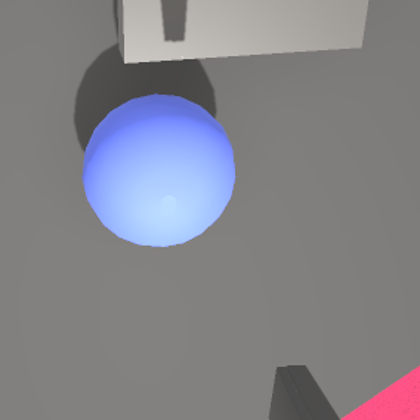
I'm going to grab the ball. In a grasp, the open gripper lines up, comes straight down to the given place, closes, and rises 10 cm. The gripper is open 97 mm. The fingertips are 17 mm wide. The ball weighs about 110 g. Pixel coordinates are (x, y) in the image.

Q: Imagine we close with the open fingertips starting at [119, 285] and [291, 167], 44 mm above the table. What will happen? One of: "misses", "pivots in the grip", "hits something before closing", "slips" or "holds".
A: slips
